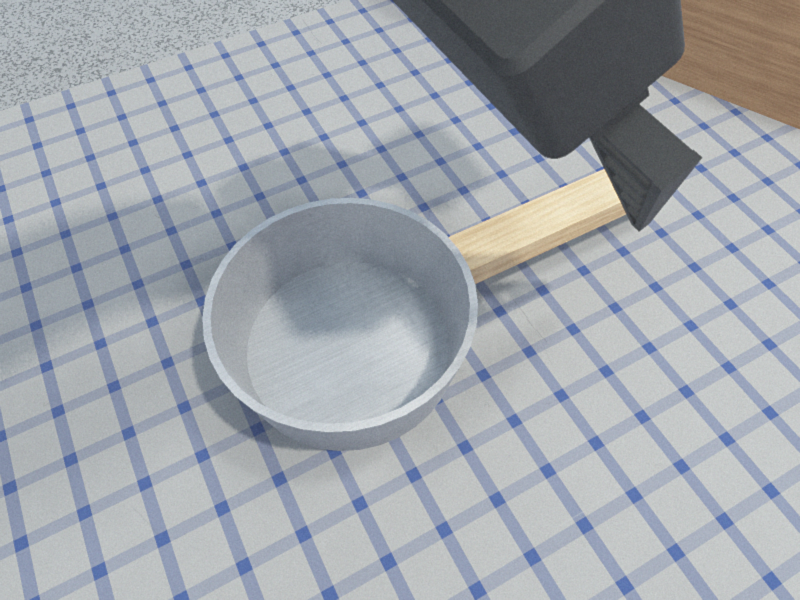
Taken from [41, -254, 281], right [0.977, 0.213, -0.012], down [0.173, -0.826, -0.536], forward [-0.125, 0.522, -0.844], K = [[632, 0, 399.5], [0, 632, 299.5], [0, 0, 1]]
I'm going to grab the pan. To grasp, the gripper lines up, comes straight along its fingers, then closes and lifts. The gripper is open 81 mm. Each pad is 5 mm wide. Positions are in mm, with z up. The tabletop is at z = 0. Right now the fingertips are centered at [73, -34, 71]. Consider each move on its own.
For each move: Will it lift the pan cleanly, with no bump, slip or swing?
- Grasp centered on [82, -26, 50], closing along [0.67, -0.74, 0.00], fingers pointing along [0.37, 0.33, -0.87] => No.
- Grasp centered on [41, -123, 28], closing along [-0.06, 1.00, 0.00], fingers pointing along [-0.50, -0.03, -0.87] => No.
